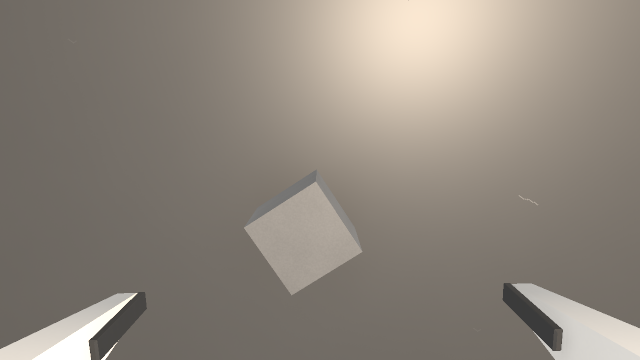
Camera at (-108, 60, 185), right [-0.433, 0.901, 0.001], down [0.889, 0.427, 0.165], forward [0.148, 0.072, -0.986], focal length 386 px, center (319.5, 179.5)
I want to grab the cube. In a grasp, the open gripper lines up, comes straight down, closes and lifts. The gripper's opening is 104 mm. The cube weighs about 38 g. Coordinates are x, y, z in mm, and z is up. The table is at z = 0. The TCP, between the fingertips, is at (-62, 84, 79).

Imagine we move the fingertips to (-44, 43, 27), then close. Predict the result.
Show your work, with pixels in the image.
Open fingertips: (97, 238) and (340, 232)
Their height above the table: 27 mm
Way in: a finger hits the cube at (345, 243).
Answer: A finger hits the cube on the way in.
